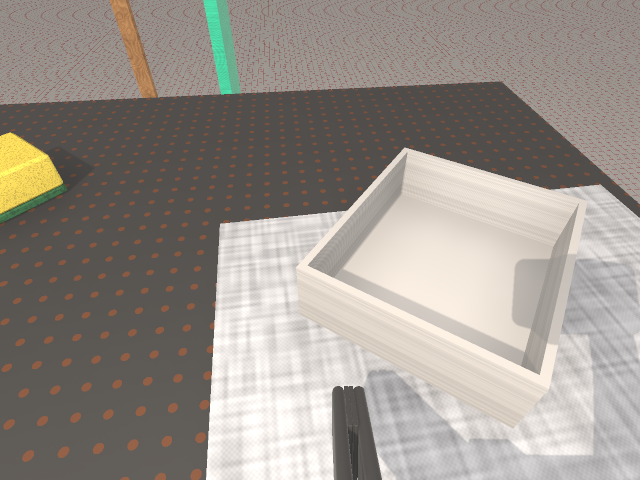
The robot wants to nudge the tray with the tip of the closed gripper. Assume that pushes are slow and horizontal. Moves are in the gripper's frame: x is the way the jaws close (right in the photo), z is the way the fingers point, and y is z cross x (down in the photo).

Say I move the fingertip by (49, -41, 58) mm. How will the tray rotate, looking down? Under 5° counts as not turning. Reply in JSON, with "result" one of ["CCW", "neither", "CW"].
{"result": "neither"}

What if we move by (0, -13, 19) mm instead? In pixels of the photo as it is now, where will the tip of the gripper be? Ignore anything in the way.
(345, 359)

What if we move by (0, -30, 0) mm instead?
(348, 340)

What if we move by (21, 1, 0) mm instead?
(401, 412)

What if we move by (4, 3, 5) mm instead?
(356, 411)

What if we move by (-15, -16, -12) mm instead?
(310, 389)
